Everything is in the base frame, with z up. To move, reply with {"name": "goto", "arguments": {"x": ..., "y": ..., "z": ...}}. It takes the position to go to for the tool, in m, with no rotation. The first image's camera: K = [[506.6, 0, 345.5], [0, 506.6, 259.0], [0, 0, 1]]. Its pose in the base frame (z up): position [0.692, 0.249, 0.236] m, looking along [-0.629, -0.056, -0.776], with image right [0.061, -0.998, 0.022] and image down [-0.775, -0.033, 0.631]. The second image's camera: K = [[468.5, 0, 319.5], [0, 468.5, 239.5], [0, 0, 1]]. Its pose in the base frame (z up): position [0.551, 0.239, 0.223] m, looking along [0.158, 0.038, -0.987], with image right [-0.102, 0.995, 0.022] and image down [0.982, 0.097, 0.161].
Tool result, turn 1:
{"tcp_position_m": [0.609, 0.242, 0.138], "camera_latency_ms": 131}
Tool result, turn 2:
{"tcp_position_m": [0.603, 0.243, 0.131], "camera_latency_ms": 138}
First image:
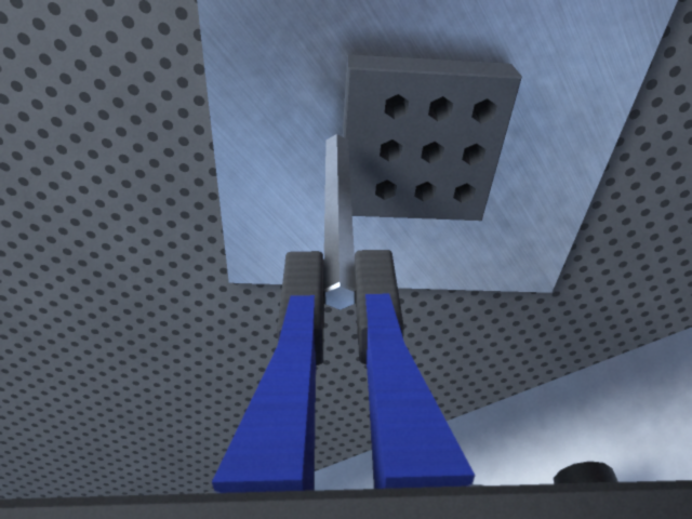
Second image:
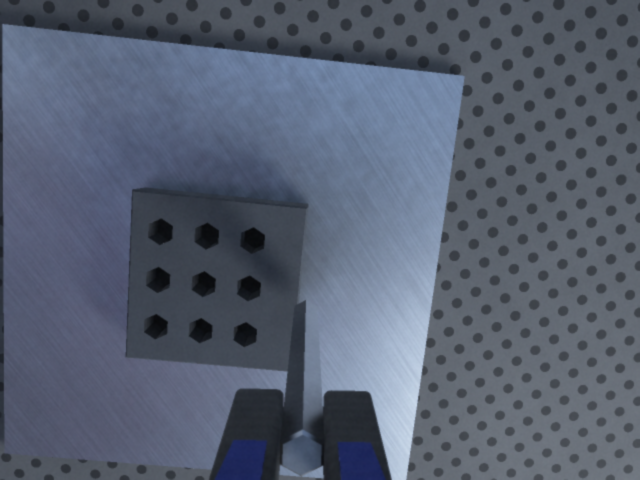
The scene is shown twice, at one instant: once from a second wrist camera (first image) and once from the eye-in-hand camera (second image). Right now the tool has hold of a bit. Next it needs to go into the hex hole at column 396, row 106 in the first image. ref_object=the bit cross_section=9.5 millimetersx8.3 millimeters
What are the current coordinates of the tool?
[0.603, 0.243, 0.131]
